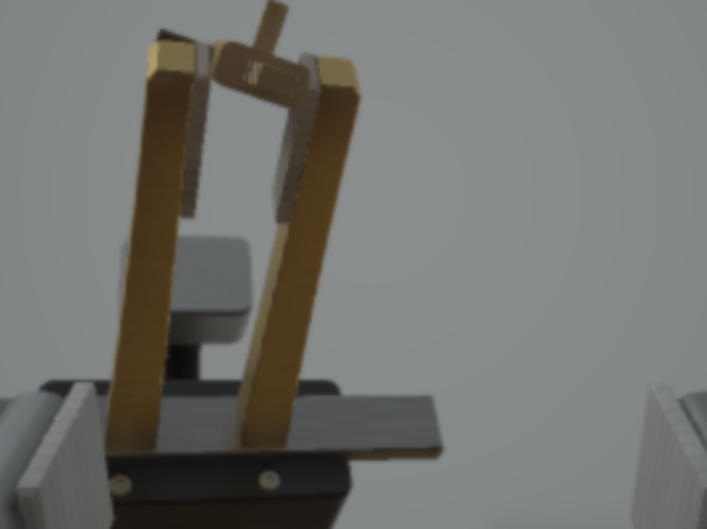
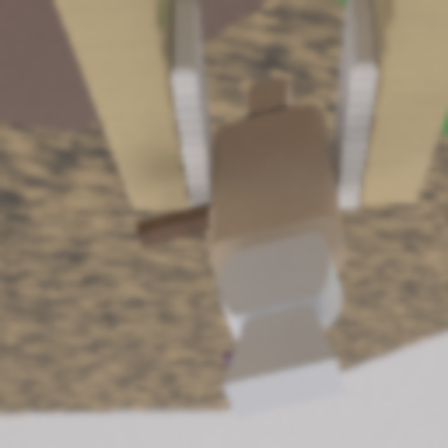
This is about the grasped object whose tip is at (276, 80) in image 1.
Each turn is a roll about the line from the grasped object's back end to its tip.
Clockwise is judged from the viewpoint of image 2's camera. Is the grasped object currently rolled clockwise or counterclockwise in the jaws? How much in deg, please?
counterclockwise, 14 degrees
